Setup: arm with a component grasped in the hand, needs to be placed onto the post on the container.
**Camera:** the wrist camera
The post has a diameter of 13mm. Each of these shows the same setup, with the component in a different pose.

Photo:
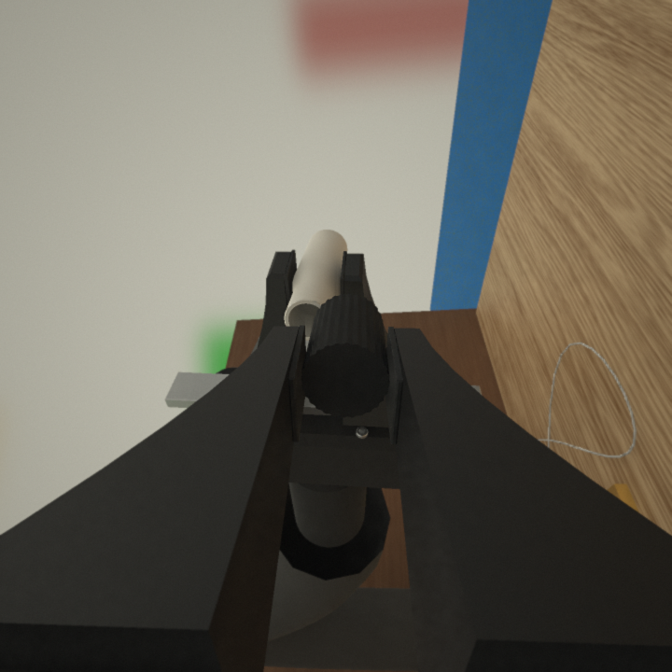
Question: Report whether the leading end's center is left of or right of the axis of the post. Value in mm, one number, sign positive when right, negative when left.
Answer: 11

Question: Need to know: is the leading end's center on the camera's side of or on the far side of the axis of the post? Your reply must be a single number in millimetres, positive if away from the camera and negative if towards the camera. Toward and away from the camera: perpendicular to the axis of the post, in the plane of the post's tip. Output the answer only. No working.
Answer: -3

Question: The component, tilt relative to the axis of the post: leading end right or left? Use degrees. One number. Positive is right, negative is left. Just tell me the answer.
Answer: -1

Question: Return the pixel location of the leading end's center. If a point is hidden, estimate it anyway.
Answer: (348, 326)

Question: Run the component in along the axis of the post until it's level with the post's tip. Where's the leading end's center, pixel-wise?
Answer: (348, 320)

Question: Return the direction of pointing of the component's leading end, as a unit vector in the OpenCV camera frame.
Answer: [0.05, -0.46, 0.89]

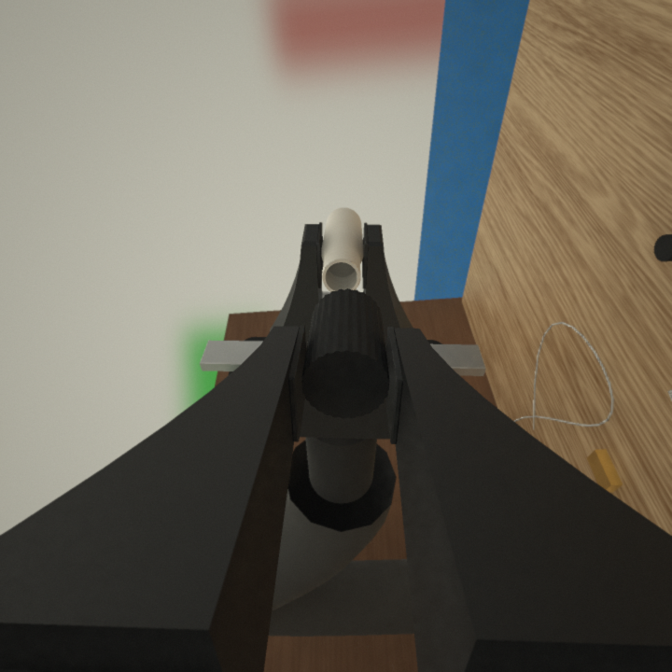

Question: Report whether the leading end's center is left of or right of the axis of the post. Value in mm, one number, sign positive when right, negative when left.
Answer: 2

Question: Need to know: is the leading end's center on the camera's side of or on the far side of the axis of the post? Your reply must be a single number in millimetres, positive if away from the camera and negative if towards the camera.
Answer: -1

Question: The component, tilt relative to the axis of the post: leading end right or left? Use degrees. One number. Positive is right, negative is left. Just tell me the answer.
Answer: 0

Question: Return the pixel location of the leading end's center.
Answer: (346, 320)

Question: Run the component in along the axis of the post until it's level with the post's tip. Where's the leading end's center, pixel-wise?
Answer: (347, 276)

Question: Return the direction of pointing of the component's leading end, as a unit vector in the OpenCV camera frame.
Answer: [0.03, -0.55, 0.84]

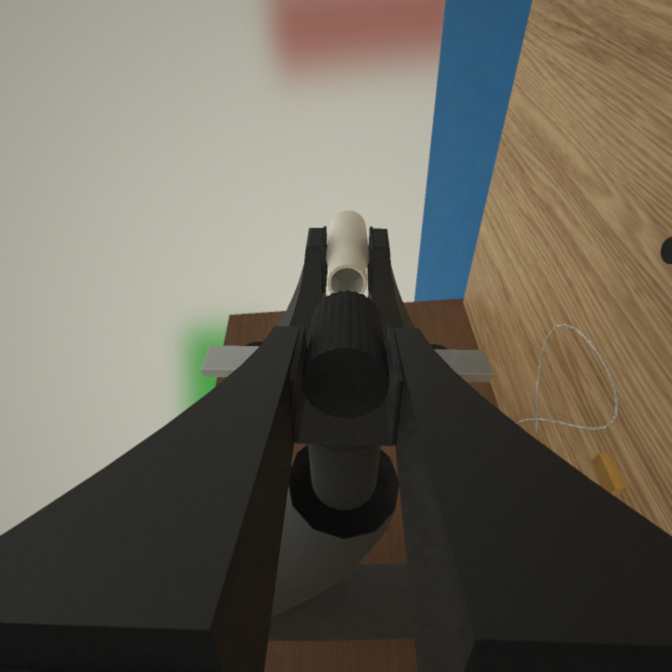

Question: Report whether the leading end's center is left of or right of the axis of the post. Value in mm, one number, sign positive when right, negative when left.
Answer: 0

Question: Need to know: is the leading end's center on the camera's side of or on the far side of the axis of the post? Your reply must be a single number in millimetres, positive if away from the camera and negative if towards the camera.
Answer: 0

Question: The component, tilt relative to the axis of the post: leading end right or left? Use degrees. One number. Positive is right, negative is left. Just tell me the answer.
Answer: 0

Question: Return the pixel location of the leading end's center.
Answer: (346, 322)

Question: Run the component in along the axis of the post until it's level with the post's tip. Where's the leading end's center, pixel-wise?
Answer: (347, 283)

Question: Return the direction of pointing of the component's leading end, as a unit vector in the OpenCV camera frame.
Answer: [0.03, -0.51, 0.86]

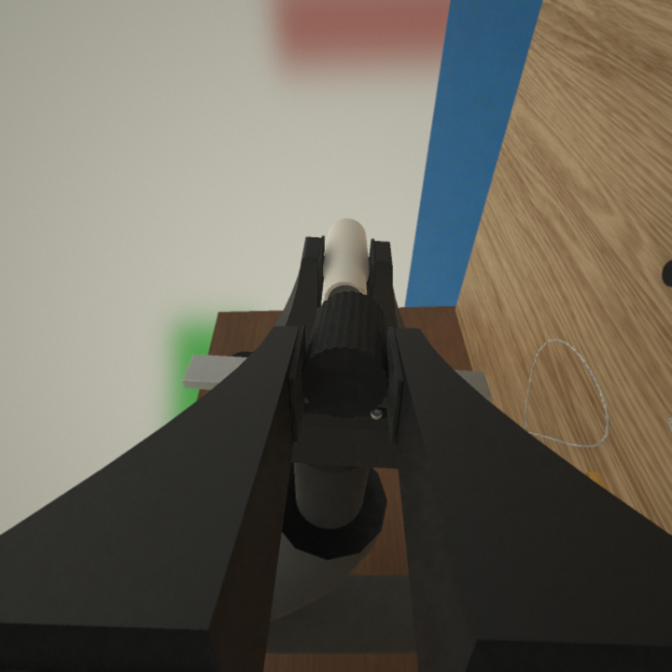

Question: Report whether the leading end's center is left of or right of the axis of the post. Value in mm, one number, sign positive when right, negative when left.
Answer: 2

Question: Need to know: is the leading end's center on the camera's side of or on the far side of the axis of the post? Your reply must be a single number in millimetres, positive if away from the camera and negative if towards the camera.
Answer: 0

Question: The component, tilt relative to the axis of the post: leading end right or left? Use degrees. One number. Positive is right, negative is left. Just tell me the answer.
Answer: 3

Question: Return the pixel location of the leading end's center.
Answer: (350, 322)

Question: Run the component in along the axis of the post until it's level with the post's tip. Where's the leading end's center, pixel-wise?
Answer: (350, 301)

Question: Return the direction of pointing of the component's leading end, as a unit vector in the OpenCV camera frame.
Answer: [0.08, -0.50, 0.86]

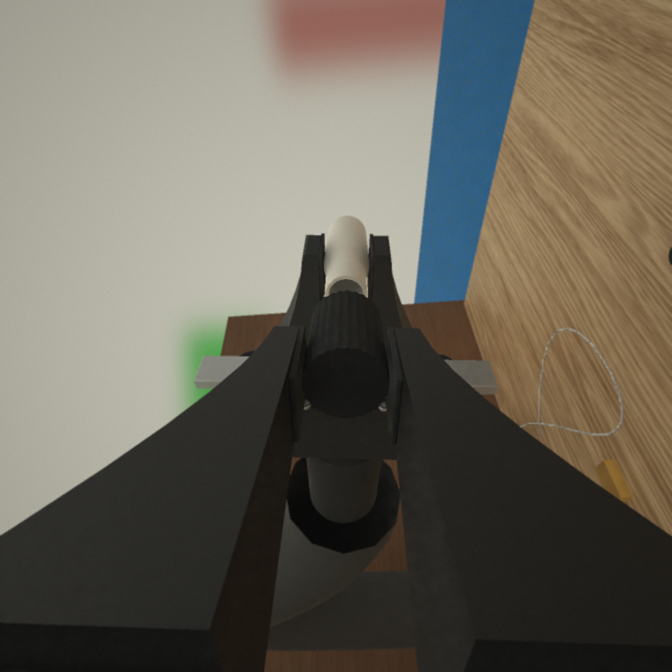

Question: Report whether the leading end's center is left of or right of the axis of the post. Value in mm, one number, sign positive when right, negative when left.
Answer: 0

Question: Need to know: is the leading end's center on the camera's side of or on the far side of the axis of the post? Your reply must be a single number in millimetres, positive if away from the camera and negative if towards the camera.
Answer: 0

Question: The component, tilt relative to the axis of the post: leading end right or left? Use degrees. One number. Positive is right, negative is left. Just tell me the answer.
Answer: 0

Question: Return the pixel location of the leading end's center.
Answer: (346, 322)

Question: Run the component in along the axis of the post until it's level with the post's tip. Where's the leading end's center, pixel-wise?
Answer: (346, 295)

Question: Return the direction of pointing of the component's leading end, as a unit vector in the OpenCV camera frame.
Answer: [0.03, -0.51, 0.86]
